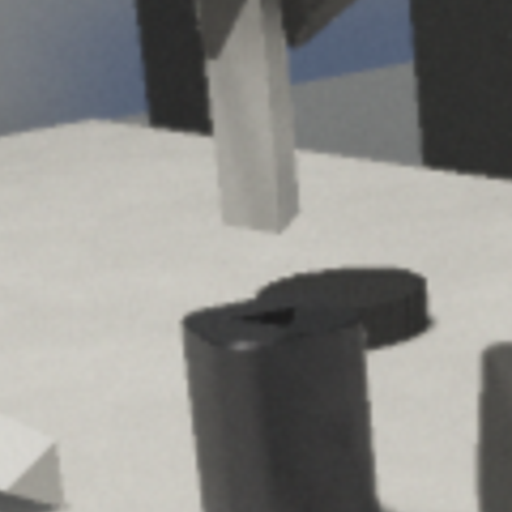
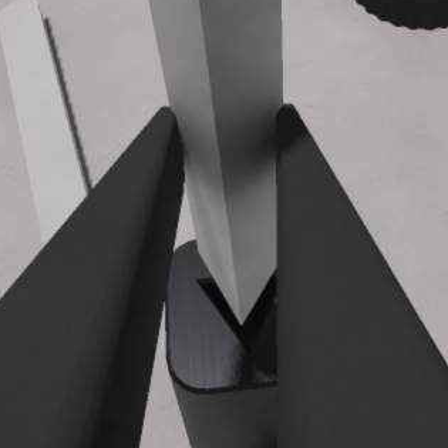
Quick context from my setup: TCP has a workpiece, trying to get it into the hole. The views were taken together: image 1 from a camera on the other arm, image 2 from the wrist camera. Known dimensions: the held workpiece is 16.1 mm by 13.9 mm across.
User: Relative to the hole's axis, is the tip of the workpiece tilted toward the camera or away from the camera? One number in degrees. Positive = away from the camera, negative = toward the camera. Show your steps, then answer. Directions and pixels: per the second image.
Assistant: If it were straight, the workpiece would be seen about 27° from end-on
It's seen about 24° from end-on
Its top leans 27 - 24 = 3° toward the camera, so its tip points away from the camera
Answer: 3
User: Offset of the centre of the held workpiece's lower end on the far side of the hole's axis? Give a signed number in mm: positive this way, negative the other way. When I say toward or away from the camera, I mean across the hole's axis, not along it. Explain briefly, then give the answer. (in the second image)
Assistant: The second image: tip at (242, 275), hole at (244, 299)
The first image: tip at (267, 223), hole at (269, 314)
Let g be the gap along the axis, d the offset away from the second image's camera, and s the offset to the right in the second image
s ≈ 0.0 mm
In the second image it looks 4.3 mm out along the axis: 0.43 g + 0.9 d = 4.3
In the first image it looks 17.7 mm out along the axis: 0.97 g + 0.24 d + 0.09 s = 17.7
Solving: g = 19.4 mm, d = -4.5 mm
Answer: -4.5
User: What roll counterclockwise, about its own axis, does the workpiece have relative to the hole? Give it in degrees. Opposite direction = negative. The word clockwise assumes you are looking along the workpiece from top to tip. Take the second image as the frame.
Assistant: -5
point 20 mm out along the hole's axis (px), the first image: (259, 217)
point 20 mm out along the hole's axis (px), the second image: (239, 251)
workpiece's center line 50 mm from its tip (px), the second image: (224, 121)
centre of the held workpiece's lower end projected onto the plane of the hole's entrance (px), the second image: (246, 320)
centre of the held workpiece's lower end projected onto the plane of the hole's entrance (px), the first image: (277, 319)
